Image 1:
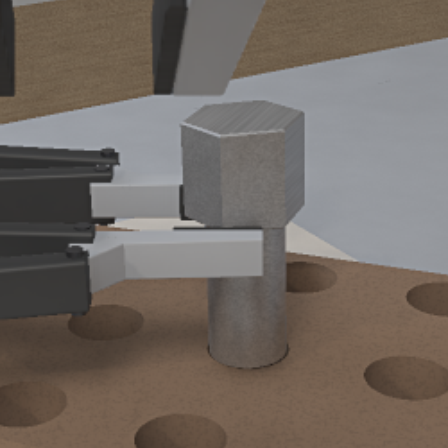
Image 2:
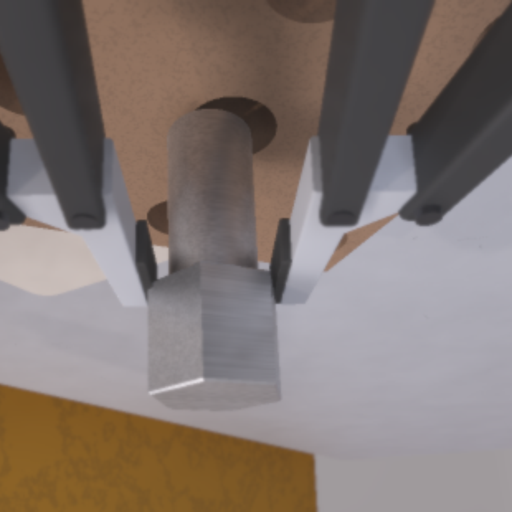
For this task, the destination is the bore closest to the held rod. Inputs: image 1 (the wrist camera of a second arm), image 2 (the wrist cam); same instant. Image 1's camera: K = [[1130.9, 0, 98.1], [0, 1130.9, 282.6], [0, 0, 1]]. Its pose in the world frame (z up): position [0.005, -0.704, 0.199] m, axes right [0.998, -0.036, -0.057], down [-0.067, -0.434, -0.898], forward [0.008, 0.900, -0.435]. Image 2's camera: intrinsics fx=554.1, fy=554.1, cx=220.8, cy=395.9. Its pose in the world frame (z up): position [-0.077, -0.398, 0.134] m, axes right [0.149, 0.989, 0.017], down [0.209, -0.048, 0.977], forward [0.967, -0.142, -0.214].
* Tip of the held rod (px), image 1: (247, 349)
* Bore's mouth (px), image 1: (248, 348)
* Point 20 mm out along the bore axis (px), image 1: (248, 287)
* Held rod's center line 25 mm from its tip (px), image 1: (245, 270)
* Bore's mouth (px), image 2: (231, 130)
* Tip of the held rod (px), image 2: (209, 139)
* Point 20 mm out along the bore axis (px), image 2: (233, 198)
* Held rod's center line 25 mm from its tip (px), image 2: (212, 225)
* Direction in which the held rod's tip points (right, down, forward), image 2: [-0.03, -0.97, 0.23]
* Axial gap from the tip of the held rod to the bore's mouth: 0.3 cm
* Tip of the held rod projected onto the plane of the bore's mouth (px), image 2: (209, 130)
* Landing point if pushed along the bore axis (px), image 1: (247, 358)
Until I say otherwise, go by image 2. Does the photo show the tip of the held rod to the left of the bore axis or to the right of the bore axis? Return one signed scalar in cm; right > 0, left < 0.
-0.6
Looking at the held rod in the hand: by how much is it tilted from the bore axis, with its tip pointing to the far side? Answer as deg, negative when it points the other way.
1
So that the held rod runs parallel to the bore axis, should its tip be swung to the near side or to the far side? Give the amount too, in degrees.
1° to the near side
